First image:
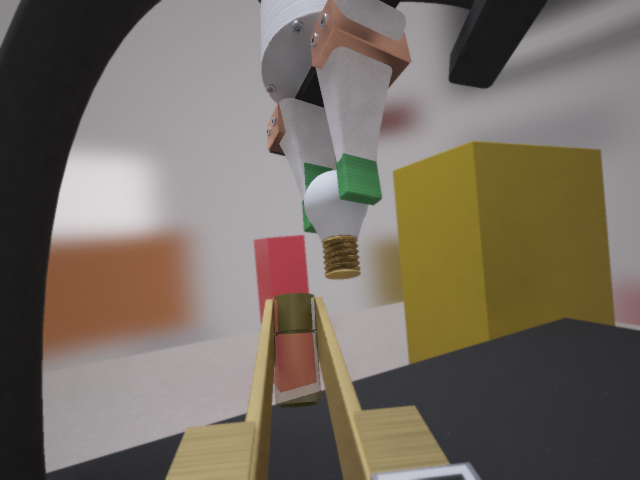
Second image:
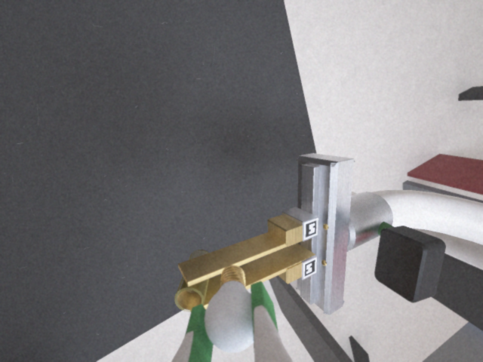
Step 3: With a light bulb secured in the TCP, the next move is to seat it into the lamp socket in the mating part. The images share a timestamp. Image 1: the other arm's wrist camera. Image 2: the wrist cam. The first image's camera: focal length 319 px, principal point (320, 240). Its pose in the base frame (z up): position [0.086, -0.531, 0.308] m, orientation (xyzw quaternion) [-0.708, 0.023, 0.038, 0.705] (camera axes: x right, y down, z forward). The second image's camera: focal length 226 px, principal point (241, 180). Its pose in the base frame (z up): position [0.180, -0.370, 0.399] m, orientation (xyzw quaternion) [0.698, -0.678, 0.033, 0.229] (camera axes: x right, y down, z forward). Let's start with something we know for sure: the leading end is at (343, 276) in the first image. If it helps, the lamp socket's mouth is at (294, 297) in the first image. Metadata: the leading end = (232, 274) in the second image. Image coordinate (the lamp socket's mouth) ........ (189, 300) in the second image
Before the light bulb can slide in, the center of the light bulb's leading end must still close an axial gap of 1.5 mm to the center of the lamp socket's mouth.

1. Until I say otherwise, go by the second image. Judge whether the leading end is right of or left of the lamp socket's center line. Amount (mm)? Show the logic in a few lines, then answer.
Leading end at (232, 274), lamp socket at (189, 300)
Gap along the axis ≈ 1.5 mm
Pushed straight in, it lands at (232, 272)
Its miss has a component of 37.9 px right
Scale that way ≈ 1.65 px/mm
Offset = 37.9 / 1.65 = 23.0 mm
So: right, 23.0 mm
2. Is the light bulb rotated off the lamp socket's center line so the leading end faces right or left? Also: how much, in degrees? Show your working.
Leading end at (232, 274)
30 mm back along its center line: (232, 317)
If it were straight, that would be at (230, 317)
The difference has a component of 2.4 px right
At about 2.16 px/mm, that's 2.4 / 2.16 = 1.1 mm
Its rear end leans asin(1.1 / 30) = 2° that way, so its leading end points left
So: left, 2°
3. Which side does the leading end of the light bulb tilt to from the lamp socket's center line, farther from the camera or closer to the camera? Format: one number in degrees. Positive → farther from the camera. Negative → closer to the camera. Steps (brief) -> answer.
If it were straight, the light bulb would be seen about 38° from end-on
It's seen about 38° from end-on
Its rear end leans 38 - 38 = 0°
So: 0
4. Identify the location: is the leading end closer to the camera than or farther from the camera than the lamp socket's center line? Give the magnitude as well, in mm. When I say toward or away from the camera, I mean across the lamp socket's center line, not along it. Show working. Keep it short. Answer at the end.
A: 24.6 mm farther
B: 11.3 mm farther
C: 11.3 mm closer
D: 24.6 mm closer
The second image: leading end at (232, 274), lamp socket at (189, 300)
The first image: leading end at (343, 276), lamp socket at (294, 297)
Let g be the gap along the axis, d the offset away from the second image's camera, and s the offset to the right in the second image
s ≈ 22.9 mm
In the second image it looks -17.9 mm out along the axis: 0.7 g + 0.71 d - 0.07 s = -17.9
In the first image it looks 6.7 mm out along the axis: 0.98 g - 0.04 d + 0.18 s = 6.7
Solving: g = 1.6 mm, d = -24.6 mm
So: D
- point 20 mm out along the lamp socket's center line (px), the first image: (292, 254)
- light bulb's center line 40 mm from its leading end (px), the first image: (333, 181)
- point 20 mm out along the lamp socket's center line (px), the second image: (181, 329)
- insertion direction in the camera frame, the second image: [0.00, -0.26, 0.96]
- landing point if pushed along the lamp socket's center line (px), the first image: (343, 279)
